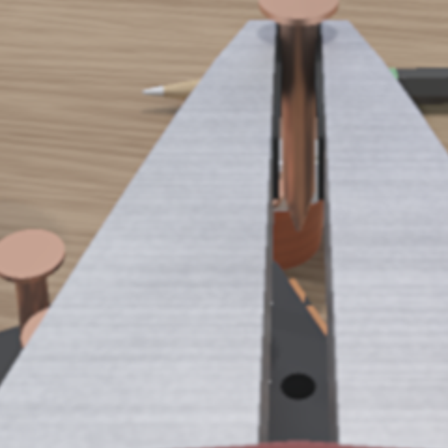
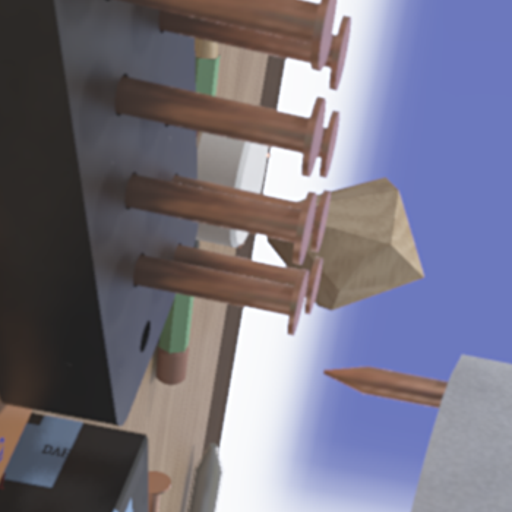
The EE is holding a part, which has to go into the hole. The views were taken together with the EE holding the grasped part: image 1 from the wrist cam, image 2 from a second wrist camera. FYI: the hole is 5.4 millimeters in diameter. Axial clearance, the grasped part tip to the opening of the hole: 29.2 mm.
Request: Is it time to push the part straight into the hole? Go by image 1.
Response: Yes. It's lined up and straight, so push it straight in.
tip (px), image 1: [298, 230]
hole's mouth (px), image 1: [298, 386]
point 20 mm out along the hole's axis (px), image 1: [298, 281]
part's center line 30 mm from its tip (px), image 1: [298, 44]
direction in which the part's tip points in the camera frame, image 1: [0.00, 0.91, 0.42]
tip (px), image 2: [323, 371]
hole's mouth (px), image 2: [145, 336]
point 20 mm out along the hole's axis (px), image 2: [268, 361]
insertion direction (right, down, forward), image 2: [-0.97, -0.21, -0.09]
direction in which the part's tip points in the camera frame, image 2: [-0.98, -0.20, -0.09]
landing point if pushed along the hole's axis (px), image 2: [145, 336]
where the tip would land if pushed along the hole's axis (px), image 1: [297, 386]
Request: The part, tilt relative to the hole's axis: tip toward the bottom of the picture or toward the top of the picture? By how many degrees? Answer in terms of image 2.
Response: 0°
